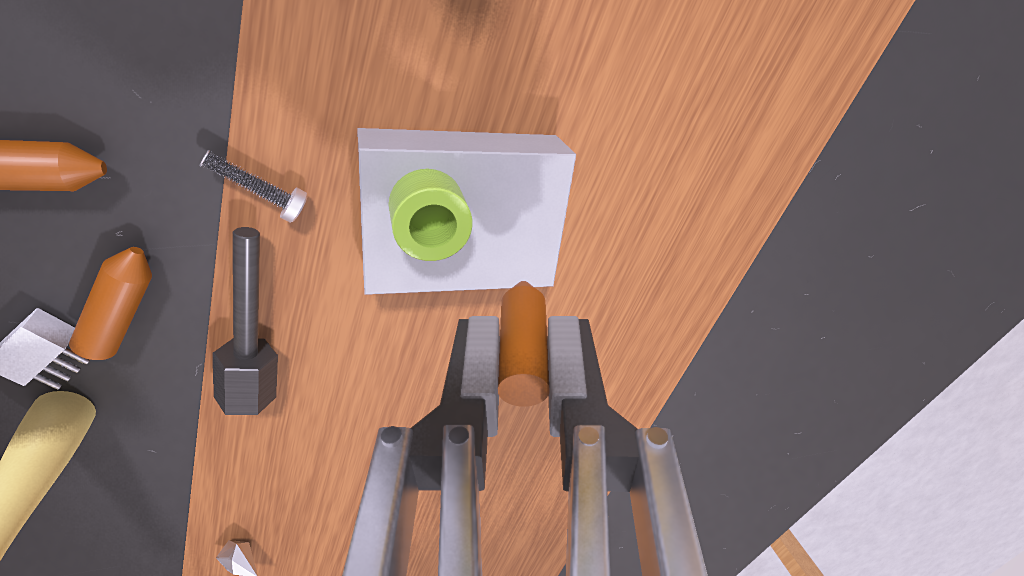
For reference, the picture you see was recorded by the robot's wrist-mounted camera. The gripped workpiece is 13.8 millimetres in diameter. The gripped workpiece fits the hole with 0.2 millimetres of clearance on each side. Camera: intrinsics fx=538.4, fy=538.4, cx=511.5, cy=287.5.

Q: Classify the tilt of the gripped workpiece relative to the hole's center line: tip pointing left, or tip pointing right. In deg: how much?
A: 17.1° right
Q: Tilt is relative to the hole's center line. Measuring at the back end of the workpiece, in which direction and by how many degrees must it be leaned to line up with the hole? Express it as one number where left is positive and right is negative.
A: -17.1°
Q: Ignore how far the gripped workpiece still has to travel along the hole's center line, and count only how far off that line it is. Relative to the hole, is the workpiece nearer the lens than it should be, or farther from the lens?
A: Farther
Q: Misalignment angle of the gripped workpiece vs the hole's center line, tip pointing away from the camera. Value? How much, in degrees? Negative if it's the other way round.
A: -3.5
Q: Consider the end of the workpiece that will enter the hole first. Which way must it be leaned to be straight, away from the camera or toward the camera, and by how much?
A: Away from the camera, 3.5°
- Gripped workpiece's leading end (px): (523, 285)
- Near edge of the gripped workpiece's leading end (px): (521, 281)
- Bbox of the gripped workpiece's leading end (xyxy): [517, 280, 529, 289]
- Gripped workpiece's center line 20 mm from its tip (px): (523, 329)
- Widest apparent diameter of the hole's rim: 48 px
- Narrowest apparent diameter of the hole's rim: 43 px
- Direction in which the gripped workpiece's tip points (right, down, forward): [0.01, -0.66, 0.75]
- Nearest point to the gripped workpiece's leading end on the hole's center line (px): (435, 233)
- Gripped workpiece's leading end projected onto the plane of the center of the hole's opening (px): (519, 278)
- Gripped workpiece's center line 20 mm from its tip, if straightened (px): (541, 320)
